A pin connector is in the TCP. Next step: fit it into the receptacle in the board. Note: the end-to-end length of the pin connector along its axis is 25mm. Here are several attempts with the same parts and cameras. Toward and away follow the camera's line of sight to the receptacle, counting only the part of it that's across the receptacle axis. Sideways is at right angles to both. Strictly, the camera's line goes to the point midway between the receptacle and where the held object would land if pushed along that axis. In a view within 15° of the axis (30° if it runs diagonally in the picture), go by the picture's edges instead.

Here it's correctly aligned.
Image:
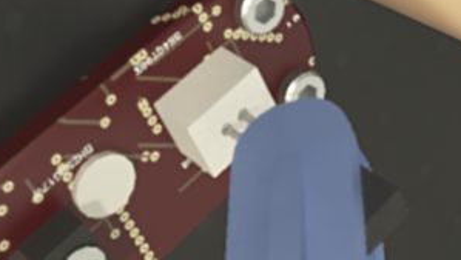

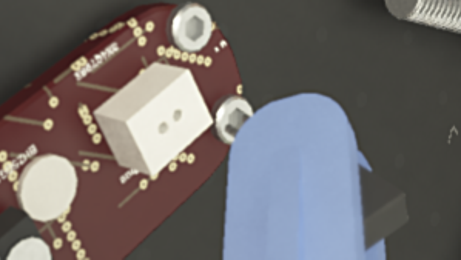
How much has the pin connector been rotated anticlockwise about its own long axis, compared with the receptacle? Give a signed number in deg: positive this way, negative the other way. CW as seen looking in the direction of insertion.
-8.0
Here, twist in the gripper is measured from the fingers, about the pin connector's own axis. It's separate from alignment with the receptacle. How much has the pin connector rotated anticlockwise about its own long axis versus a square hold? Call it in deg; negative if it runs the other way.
-15.3
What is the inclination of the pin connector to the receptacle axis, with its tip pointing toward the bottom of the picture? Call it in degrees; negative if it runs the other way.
-13.2
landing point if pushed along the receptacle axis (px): (170, 106)

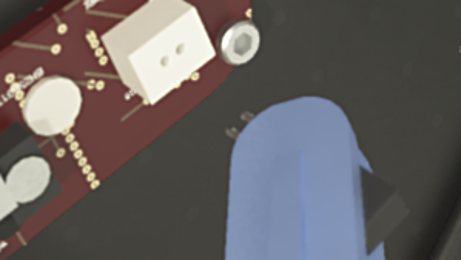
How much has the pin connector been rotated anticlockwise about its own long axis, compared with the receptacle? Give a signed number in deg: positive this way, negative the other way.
5.0
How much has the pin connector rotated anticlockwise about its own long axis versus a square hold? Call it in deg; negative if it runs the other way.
1.9
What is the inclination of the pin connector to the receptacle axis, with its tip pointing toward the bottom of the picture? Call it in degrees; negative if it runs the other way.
0.0
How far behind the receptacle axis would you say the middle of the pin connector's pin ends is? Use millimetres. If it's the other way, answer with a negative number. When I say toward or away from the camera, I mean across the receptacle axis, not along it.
-1.1
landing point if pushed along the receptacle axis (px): (156, 67)
